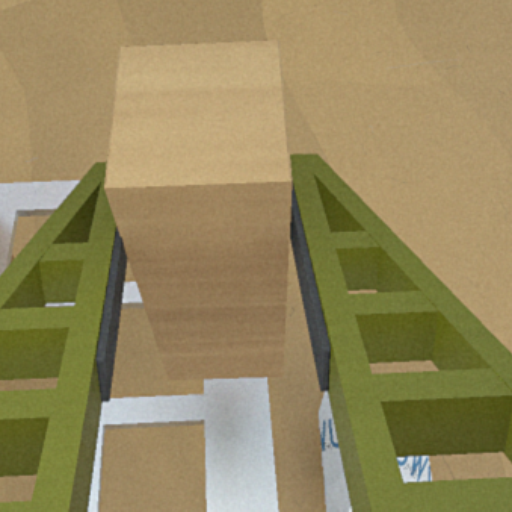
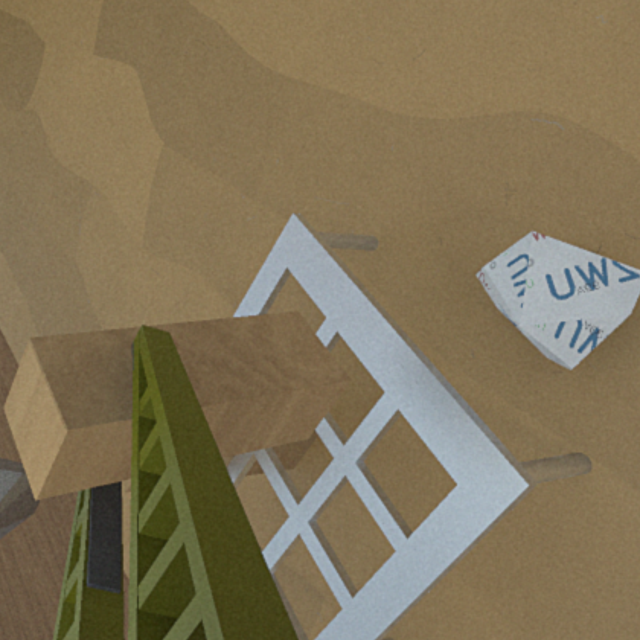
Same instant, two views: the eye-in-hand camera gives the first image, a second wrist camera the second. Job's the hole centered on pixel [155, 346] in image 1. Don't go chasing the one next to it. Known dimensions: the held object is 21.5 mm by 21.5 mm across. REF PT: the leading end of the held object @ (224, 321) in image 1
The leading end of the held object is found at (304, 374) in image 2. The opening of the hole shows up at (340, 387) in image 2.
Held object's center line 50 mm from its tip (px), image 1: (209, 194)
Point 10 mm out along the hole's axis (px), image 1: (152, 328)
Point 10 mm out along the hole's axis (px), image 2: (314, 389)
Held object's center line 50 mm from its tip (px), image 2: (127, 402)
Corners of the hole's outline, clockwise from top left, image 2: (337, 330), (385, 392), (343, 446), (300, 383)
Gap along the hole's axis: 29.3 mm
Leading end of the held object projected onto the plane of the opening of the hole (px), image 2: (387, 369)
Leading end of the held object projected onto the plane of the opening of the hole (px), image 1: (225, 377)
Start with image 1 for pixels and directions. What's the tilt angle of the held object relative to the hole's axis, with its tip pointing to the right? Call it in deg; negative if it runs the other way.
+3
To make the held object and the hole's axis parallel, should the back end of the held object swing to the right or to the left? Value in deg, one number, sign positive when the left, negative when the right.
-3
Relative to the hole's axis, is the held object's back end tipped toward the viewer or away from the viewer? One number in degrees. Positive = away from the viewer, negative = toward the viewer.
-3
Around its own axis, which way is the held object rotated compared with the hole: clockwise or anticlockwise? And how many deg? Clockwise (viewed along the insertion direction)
Clockwise, 2 deg
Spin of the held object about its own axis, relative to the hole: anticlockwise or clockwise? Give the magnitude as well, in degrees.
Clockwise, 2 deg
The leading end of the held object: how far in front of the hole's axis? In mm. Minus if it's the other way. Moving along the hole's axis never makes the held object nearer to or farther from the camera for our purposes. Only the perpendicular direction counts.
+9.1
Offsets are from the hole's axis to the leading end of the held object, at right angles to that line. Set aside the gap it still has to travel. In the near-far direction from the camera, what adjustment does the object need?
Move it farther from the camera.
